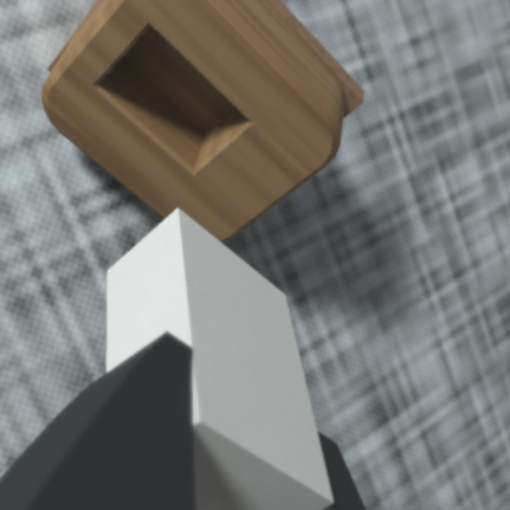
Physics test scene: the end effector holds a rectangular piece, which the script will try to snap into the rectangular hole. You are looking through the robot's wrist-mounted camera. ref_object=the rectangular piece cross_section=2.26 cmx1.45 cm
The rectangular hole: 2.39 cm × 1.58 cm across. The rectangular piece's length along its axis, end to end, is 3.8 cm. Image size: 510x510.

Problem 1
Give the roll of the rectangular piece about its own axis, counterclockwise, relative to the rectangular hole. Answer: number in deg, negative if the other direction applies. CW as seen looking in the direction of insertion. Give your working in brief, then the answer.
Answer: Across its leading end, its midline runs from (164, 310) to (234, 253)
Matched to the rectangular hole, that would run from (167, 312) to (232, 251)
So it's rolled about 4° clockwise
Answer: -4
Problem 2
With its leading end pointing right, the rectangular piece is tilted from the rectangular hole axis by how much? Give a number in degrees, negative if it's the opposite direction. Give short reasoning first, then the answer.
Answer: Leading end at (198, 283)
30 mm back along its center line: (217, 440)
If it were straight, that would be at (154, 444)
The difference has a component of 56.6 px right
At about 8.2 px/mm, that's 56.6 / 8.2 = 6.9 mm
Its rear end leans asin(6.9 / 30) = 13° that way, so its leading end points left
Answer: -13
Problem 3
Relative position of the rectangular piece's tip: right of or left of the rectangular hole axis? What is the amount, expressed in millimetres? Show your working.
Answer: Leading end at (198, 283), rectangular hole at (172, 104)
Gap along the axis ≈ 45.9 mm
Pushed straight in, it lands at (243, 119)
Its miss has a component of 72.2 px right
Scale that way ≈ 5.47 px/mm
Offset = 72.2 / 5.47 = 13.2 mm
Answer: 13.2 mm right
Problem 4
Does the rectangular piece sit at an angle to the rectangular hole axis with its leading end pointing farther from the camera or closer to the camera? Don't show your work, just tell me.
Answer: Farther
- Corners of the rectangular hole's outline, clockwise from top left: (149, 28), (248, 122), (193, 171), (96, 86)
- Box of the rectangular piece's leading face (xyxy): [107, 207, 285, 346]
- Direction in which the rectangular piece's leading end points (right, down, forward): [-0.11, -0.72, 0.69]
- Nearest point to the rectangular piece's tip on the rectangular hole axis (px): (109, 264)
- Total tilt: 15°
